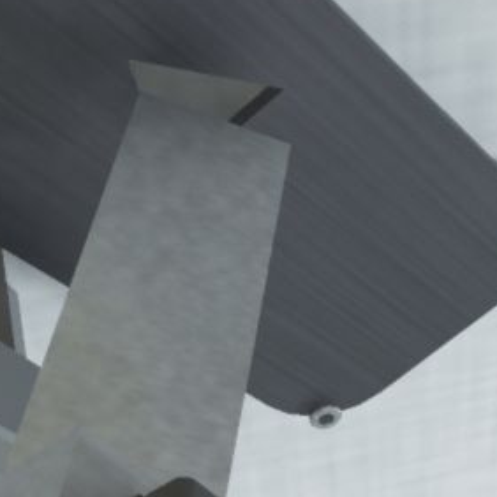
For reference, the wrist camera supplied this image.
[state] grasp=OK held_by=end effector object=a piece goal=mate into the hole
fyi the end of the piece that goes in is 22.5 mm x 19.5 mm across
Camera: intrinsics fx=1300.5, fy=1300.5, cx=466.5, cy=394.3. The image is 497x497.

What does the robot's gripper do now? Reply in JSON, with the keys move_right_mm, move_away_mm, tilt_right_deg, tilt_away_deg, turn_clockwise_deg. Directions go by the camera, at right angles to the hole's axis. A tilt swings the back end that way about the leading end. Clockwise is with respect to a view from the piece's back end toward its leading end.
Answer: {"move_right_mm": 0.2, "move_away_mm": 0.3, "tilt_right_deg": 17, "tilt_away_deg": 8, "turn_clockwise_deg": 0}
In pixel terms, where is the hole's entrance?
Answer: (195, 113)
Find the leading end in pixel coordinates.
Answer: (205, 150)
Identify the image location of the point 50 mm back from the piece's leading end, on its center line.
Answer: (144, 375)
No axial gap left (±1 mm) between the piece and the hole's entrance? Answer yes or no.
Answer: No
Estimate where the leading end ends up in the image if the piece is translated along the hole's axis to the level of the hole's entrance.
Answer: (193, 111)
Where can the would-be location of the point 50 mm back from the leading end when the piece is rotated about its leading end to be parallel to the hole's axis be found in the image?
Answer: (276, 391)
